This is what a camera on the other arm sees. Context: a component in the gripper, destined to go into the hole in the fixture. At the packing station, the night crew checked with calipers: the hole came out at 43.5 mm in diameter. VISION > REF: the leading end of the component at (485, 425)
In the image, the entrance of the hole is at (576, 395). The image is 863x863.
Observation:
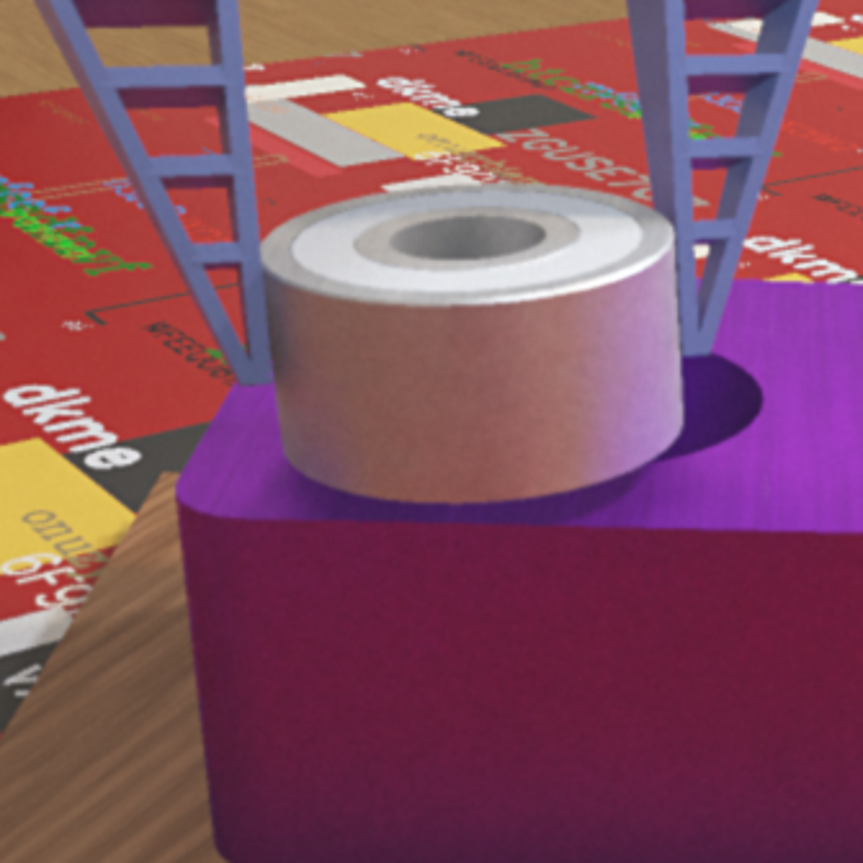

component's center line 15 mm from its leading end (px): (473, 292)
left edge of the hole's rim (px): (385, 397)
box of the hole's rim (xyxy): [385, 331, 762, 468]
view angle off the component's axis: 69°
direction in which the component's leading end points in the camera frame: [0.00, 0.89, 0.45]
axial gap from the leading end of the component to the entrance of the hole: 3 mm
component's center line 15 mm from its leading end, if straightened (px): (479, 293)
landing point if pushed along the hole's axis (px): (486, 452)

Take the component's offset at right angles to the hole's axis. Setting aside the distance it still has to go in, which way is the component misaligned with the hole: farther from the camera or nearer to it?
Nearer

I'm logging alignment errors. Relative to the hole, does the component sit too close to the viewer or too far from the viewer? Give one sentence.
It sits too close to the viewer.

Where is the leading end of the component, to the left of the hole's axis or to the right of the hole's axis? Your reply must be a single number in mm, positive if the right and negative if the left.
-10

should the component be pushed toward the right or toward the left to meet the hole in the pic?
toward the right

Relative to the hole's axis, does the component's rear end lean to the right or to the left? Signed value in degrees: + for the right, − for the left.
-2

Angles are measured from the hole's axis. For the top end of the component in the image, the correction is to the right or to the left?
right

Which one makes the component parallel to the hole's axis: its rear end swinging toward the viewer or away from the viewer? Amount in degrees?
1° toward
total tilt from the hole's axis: 3°
